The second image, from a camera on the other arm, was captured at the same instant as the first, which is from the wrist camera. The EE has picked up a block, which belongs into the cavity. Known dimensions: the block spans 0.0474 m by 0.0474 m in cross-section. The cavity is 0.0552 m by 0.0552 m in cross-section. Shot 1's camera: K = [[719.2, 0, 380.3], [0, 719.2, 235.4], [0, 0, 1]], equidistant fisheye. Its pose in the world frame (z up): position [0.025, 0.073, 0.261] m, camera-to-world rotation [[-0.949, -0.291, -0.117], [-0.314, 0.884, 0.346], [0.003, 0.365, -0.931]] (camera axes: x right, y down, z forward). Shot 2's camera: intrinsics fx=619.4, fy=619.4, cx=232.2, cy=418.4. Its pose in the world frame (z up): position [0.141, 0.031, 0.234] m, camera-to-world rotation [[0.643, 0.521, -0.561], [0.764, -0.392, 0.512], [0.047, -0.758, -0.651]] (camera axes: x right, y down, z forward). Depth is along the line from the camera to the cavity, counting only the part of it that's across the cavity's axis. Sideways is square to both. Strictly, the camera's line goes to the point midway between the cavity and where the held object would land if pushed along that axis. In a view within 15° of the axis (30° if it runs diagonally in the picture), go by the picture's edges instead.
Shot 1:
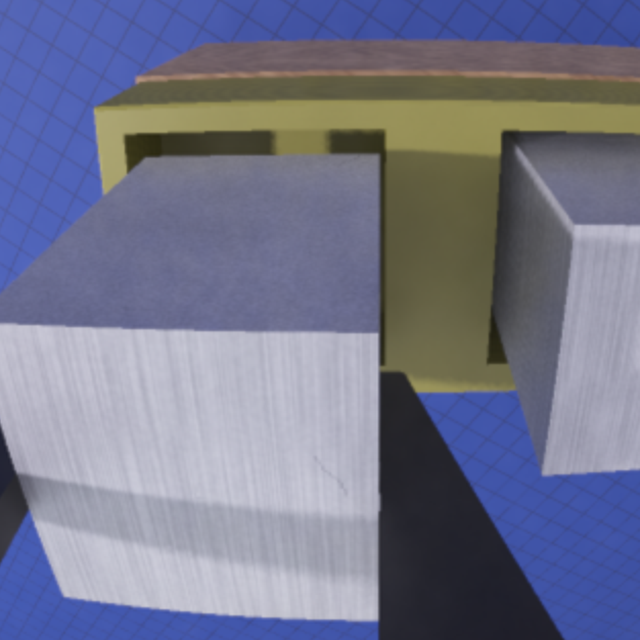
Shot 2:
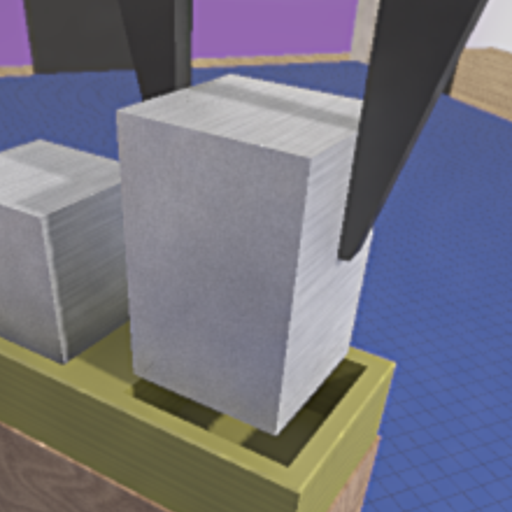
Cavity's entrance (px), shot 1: (257, 255)
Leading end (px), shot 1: (266, 264)
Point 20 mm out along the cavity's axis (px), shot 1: (241, 296)
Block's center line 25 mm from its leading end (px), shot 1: (246, 321)
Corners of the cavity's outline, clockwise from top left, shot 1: (123, 133), (386, 129), (385, 365), (153, 361)
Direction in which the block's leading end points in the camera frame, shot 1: [0.00, -0.37, 0.93]
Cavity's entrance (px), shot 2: (250, 379)
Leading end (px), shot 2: (244, 362)
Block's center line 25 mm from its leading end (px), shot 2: (250, 289)
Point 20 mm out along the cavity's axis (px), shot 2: (255, 323)
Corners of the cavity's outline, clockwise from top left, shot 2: (122, 392), (222, 313), (368, 366), (288, 467)
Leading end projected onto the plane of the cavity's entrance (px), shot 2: (243, 376)
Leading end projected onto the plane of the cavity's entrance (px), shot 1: (269, 255)
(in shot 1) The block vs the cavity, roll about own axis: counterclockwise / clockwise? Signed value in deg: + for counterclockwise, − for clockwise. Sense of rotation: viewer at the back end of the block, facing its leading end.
0.0
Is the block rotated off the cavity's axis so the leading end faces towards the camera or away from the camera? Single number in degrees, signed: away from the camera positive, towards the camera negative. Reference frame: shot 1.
-0.1
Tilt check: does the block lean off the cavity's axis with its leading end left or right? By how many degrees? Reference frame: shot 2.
0.2° left
